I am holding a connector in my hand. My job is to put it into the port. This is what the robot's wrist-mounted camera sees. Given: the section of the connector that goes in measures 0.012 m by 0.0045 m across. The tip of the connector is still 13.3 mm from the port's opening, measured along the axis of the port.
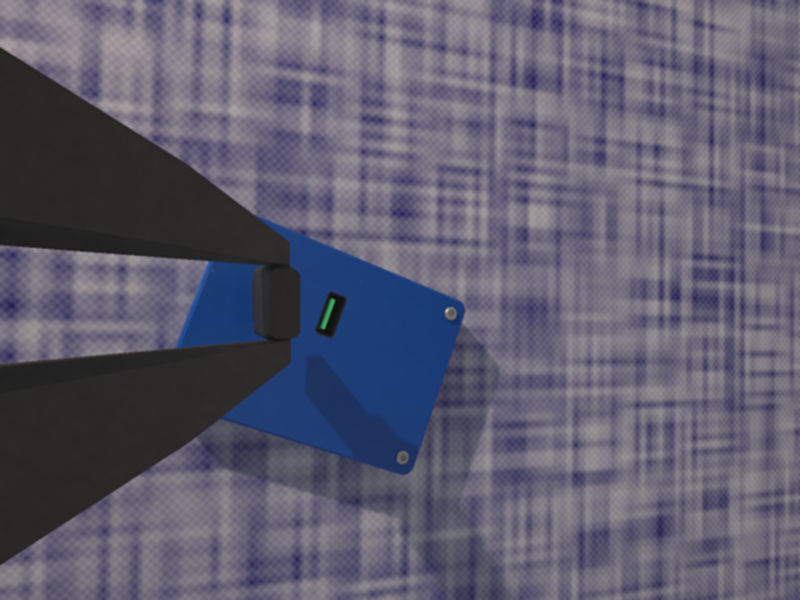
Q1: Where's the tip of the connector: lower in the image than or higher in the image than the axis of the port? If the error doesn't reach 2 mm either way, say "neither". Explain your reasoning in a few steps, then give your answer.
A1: Tip at (260,300), port at (331,314)
Gap along the axis ≈ 13.3 mm
Pushed straight in, it lands at (253,301)
Its miss has a component of 13.0 px up in the image
Scale that way ≈ 3.31 px/mm
Offset = 13.0 / 3.31 = 3.9 mm
So: Higher

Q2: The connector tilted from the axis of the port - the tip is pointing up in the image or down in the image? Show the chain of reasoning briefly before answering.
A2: Tip at (260,300)
30 mm back along its center line: (283,303)
If it were straight, that would be at (278,296)
The difference has a component of 6.6 px down in the image
At about 4.25 px/mm, that's 6.6 / 4.25 = 1.6 mm
Its rear end leans asin(1.6 / 30) = 3° that way, so its tip points up in the image
So: Up

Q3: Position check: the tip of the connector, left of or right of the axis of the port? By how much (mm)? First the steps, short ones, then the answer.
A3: Tip at (260,300), port at (331,314)
Gap along the axis ≈ 13.3 mm
Pushed straight in, it lands at (253,301)
Its miss has a component of 77.3 px left
Scale that way ≈ 3.29 px/mm
Offset = 77.3 / 3.29 = 23.5 mm
So: Left, 23.5 mm

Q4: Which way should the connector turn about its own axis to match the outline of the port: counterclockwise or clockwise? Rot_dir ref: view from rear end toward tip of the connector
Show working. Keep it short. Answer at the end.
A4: Across its tip, its midline runs from (260,278) to (260,321)
Matched to the port, that would run from (268,280) to (252,320)
So it's rolled about 21° counterclockwise
So: Clockwise

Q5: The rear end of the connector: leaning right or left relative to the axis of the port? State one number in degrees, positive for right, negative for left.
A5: 2

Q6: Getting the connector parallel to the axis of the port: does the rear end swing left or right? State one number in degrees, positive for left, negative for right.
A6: 2

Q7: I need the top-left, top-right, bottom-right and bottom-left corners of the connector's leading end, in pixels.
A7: (251,278), (268,278), (268,321), (252,322)

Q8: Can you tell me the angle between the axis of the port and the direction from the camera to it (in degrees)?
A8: 14 degrees

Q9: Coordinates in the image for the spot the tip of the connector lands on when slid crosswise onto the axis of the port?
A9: (342,314)
